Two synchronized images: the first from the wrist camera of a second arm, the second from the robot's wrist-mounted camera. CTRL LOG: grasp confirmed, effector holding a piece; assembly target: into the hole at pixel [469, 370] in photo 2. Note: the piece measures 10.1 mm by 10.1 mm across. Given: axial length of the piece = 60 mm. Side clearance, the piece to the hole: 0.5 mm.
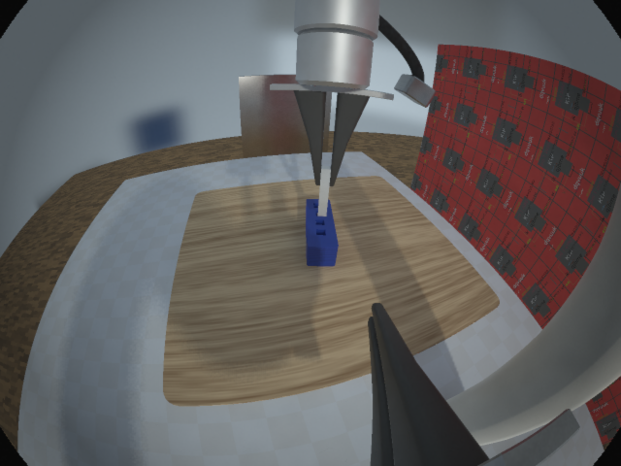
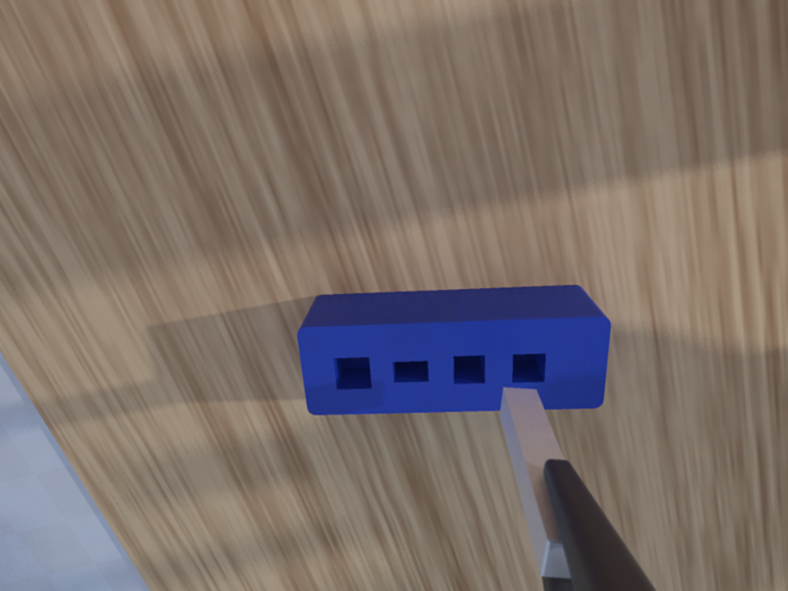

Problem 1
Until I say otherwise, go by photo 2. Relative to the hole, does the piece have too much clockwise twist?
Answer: Yes.
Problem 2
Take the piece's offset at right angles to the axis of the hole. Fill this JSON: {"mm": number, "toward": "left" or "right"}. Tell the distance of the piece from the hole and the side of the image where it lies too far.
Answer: {"mm": 12.8, "toward": "right"}
